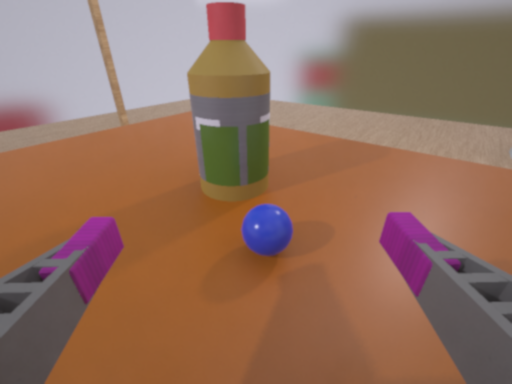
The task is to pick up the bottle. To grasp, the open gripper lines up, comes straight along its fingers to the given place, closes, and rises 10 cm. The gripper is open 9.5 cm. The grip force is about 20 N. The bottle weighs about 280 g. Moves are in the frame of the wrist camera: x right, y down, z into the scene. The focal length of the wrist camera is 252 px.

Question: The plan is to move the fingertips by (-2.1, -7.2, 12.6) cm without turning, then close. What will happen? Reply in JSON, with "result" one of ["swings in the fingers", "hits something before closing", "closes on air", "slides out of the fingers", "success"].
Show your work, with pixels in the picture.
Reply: Open fingertips: (174, 124) and (285, 123)
Their height above the table: 6.0 cm
Way in: clear.
The fingers overlap it by 2.9 cm from their tips.
Width at the pads: 6.4 cm
Once gripped, the pads press on it about 10° from head-on.
Weight: about 280 g
Center of mass: (232, 124)
The pads can hold that.
Answer: {"result": "success"}
